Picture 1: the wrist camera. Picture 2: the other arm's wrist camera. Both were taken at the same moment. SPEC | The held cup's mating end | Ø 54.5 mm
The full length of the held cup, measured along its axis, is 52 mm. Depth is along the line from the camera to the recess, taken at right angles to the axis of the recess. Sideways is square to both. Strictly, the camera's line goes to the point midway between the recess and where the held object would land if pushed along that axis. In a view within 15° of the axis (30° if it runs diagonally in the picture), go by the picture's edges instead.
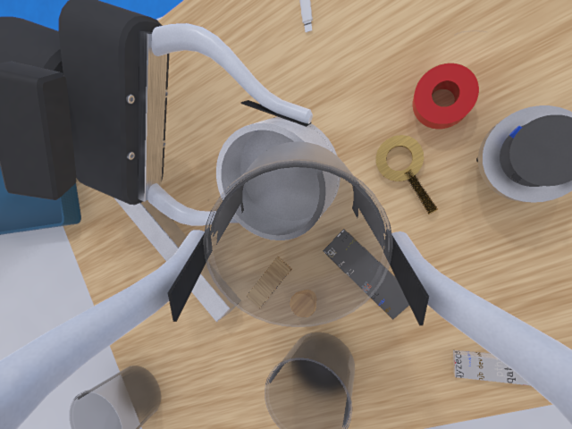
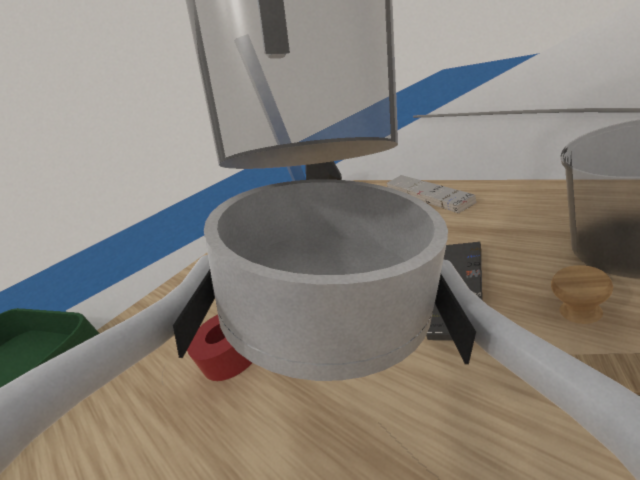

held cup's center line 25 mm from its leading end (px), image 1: [297, 220]
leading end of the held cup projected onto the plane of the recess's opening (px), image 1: [305, 192]
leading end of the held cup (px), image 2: [308, 156]
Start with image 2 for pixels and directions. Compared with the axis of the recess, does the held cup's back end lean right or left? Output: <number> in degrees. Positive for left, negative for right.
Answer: +7
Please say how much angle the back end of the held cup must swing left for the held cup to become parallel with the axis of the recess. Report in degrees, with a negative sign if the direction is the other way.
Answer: -7
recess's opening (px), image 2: [325, 216]
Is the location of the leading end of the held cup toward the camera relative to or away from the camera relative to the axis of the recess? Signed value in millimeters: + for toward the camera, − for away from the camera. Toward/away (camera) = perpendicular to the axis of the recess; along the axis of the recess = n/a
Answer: -21.0
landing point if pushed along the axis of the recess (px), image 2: [309, 190]
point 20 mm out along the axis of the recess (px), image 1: [248, 198]
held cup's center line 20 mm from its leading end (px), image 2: [300, 89]
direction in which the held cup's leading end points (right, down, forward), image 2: [0.12, 0.98, 0.15]
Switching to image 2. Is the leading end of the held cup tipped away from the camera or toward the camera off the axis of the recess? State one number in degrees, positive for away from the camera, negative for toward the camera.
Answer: -21
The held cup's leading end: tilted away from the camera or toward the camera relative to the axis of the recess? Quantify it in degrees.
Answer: toward, 21°
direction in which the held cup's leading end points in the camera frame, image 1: [0.03, -0.40, 0.91]
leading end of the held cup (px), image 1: [297, 199]
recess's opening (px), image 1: [267, 186]
